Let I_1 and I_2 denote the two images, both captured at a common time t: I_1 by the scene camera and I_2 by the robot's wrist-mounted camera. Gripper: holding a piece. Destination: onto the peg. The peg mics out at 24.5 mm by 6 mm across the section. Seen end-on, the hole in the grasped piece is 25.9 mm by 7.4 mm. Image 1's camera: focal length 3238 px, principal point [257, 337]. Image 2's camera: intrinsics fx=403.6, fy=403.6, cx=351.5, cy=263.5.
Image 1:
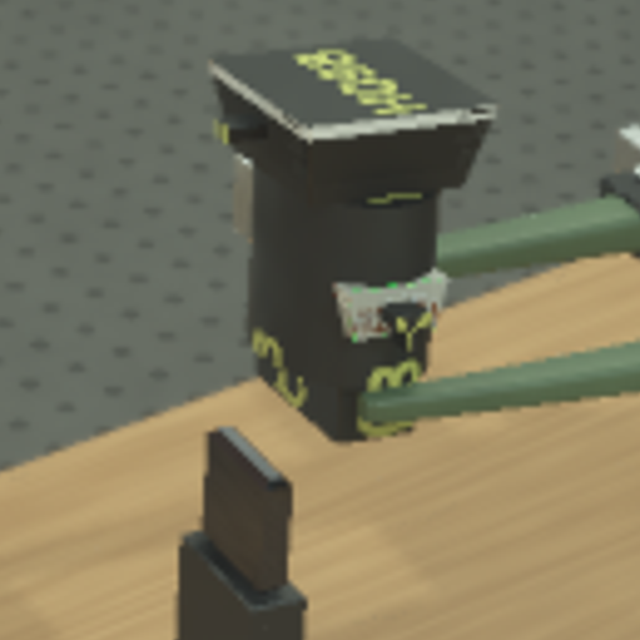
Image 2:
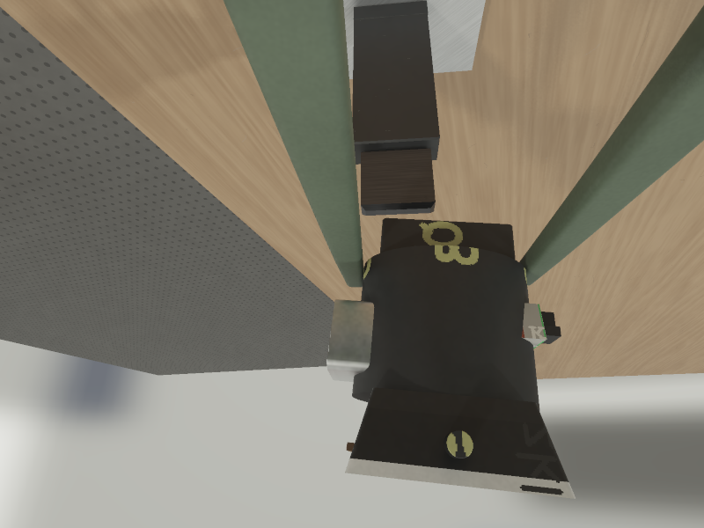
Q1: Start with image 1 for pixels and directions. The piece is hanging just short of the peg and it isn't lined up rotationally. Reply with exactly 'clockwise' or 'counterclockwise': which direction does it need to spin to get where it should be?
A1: counterclockwise
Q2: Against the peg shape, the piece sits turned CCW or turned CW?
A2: CW
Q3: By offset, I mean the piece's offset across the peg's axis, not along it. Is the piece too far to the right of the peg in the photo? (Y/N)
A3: Y
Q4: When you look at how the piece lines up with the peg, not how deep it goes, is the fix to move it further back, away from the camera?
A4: Yes
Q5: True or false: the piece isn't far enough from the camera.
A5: True
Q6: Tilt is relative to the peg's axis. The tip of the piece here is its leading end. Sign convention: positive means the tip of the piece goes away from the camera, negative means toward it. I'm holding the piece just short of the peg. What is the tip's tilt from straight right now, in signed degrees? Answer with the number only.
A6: -5
